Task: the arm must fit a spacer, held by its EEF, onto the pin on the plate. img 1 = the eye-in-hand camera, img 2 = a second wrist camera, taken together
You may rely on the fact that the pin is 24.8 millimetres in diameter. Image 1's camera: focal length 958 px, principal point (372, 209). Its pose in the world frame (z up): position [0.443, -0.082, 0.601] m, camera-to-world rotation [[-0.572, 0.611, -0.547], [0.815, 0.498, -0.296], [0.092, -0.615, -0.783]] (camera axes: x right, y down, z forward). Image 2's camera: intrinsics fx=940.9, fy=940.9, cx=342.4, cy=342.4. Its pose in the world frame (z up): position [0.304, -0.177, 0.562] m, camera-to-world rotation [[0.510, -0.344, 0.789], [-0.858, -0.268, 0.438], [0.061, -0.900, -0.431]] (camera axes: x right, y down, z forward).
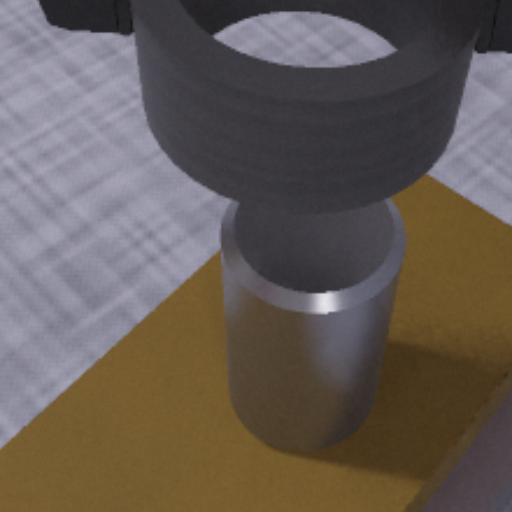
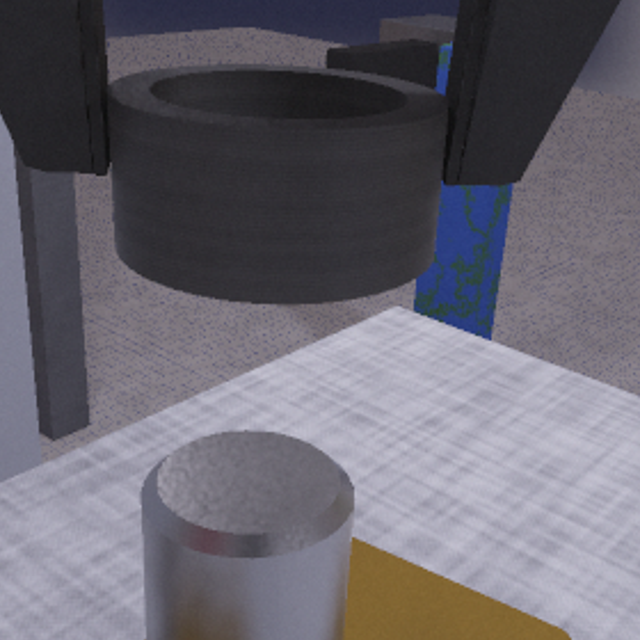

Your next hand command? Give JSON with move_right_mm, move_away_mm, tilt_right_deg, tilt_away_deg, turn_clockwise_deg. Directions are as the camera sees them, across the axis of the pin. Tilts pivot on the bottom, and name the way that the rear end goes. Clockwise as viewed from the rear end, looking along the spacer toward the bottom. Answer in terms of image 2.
{"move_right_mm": -2.3, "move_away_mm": -2.9, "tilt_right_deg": 1, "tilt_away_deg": -1, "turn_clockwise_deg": 0}
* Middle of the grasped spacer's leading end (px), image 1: (302, 91)
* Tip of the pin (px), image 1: (314, 225)
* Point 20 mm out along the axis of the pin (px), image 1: (322, 121)
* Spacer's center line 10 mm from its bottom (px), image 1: (307, 20)
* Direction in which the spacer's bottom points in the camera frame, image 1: [-0.10, 0.61, 0.79]
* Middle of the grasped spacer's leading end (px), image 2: (276, 244)
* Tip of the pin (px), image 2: (249, 477)
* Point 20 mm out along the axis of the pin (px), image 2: (252, 320)
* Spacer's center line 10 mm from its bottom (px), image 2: (278, 151)
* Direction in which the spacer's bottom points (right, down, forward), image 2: [-0.05, 0.90, 0.42]
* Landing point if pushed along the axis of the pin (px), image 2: (269, 464)
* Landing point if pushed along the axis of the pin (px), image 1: (295, 242)
